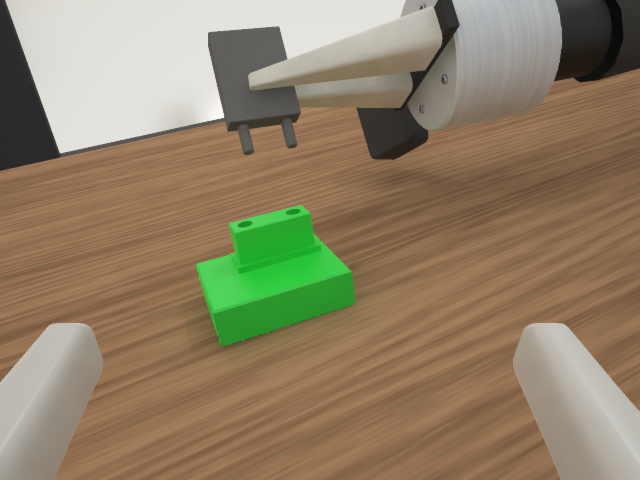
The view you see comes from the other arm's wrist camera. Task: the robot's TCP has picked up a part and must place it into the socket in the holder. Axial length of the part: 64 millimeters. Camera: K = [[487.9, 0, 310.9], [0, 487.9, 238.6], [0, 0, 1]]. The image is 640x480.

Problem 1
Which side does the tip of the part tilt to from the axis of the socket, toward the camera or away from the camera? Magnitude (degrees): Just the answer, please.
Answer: Toward, 34°
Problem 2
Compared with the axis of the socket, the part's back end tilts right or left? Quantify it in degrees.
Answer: Left, 3°
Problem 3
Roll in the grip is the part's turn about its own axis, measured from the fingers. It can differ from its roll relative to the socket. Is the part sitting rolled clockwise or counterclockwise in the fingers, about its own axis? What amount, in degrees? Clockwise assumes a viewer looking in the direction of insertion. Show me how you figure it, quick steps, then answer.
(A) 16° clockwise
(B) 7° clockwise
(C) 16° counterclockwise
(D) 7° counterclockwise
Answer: Across its tip, its midline runs from [243, 154] to [297, 146]
Square in the fingers, that would run from [243, 155] to [298, 144]
So it's rolled about 7° counterclockwise
Answer: D
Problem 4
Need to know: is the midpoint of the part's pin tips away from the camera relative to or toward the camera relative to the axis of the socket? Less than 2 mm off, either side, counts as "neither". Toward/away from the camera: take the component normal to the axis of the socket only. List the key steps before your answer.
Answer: Tip at [270, 150], socket at [269, 217]
Gap along the axis ≈ 20.1 mm
Pushed straight in, it lands at [277, 187]
Its miss has a component of 28.2 px away from the camera
Scale that way ≈ 0.72 px/mm
Offset = 28.2 / 0.72 = 39.2 mm
Answer: Away
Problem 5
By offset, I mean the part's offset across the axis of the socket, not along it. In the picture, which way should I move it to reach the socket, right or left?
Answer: left
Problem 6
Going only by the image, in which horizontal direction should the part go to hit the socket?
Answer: Leftward
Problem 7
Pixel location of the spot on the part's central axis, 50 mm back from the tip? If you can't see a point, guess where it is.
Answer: [249, 59]
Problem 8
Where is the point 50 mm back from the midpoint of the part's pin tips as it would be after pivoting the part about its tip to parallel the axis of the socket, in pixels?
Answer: [253, 43]
